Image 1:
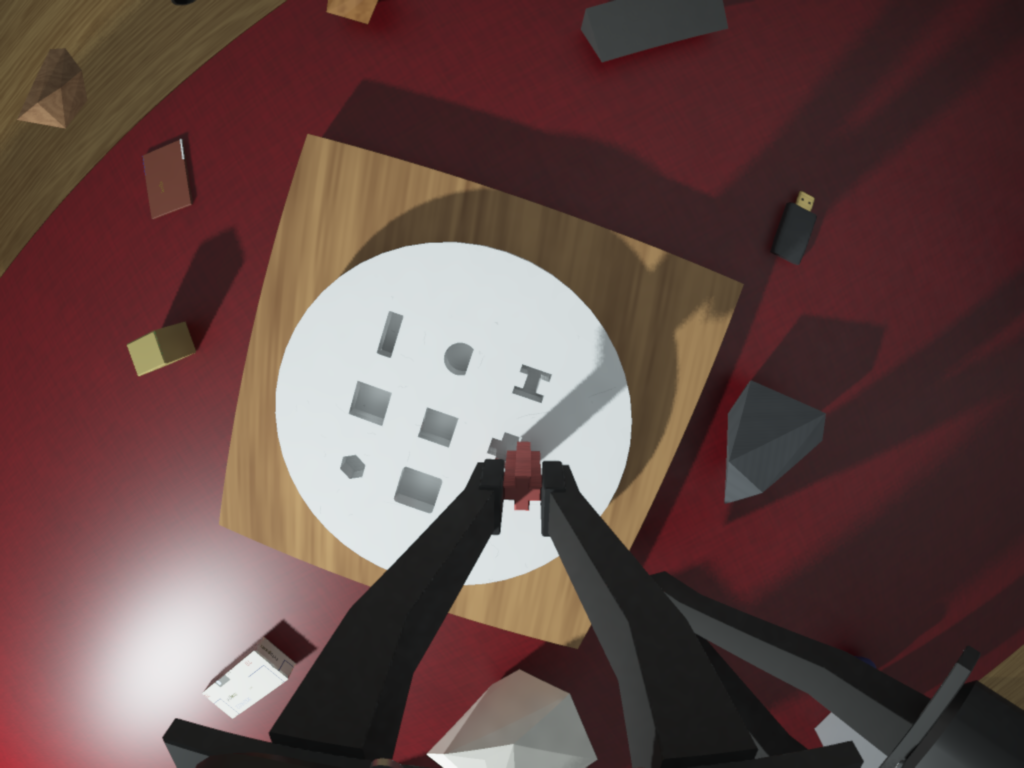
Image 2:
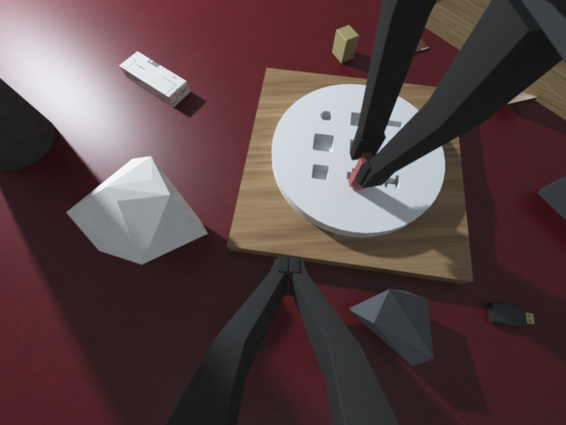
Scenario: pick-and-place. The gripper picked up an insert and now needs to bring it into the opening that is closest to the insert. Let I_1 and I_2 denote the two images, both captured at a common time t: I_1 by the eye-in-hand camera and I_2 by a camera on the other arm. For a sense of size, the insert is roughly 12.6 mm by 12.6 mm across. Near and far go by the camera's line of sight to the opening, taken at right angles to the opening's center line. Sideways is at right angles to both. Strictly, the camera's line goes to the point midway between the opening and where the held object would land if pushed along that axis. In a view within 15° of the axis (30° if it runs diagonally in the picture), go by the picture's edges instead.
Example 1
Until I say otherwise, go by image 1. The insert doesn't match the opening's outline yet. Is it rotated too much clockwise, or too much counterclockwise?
It's rotated too much counterclockwise.
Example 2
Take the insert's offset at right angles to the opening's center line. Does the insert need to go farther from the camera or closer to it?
Closer to the camera, by 1 mm.
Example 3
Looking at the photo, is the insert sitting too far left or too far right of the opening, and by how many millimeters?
Too far right, 6 mm
